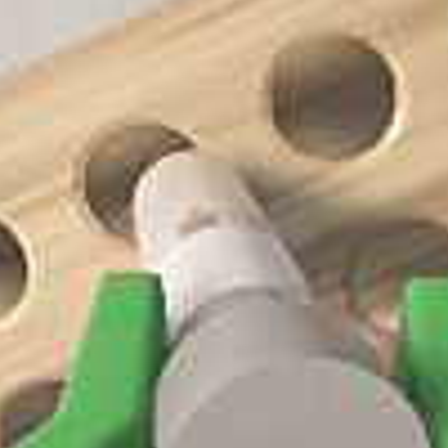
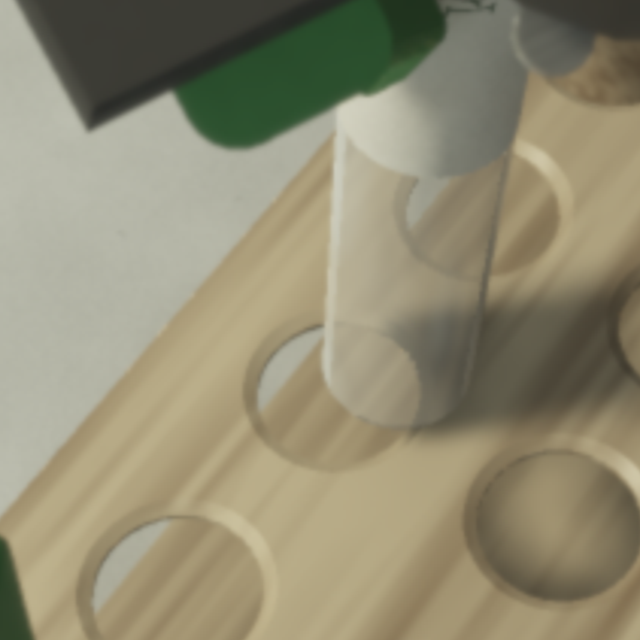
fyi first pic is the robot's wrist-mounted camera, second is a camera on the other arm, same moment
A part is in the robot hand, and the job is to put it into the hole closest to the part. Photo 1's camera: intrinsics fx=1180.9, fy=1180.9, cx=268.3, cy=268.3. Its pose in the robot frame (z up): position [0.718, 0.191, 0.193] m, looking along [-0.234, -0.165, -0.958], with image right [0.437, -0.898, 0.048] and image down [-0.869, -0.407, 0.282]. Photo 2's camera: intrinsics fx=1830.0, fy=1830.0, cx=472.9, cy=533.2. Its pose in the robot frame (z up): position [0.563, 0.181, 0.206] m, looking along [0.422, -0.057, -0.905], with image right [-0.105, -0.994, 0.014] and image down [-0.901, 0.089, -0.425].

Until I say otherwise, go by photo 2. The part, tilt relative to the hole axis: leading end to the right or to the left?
Left
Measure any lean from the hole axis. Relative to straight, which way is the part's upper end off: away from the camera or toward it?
Its upper end is off away from the camera.
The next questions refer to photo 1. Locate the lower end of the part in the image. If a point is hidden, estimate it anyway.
(190, 206)
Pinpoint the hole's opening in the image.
(147, 186)
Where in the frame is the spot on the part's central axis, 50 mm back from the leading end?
(229, 305)
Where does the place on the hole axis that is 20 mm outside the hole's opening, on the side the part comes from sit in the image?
(140, 217)
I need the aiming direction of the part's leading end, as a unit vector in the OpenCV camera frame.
[-0.15, -0.28, 0.95]
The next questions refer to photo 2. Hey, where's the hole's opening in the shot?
(338, 387)
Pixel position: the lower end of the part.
(397, 369)
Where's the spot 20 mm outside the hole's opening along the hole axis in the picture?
(328, 300)
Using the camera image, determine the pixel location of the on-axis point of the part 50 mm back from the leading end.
(431, 90)
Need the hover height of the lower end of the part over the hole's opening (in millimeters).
2.3 mm
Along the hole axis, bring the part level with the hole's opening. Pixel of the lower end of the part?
(397, 379)
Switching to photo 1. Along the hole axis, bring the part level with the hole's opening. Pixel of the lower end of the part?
(191, 203)
